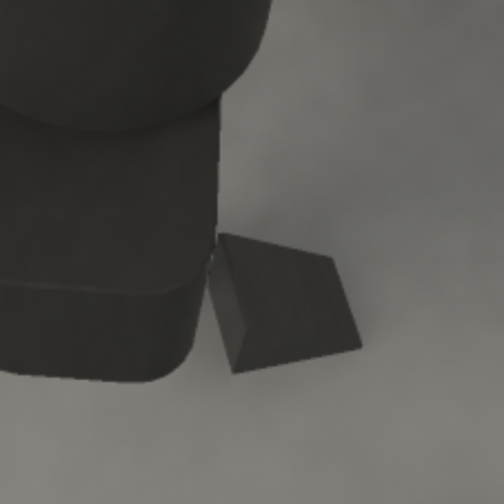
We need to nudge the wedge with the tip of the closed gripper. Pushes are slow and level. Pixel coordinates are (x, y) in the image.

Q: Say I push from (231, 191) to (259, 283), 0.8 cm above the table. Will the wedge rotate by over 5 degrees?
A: No.
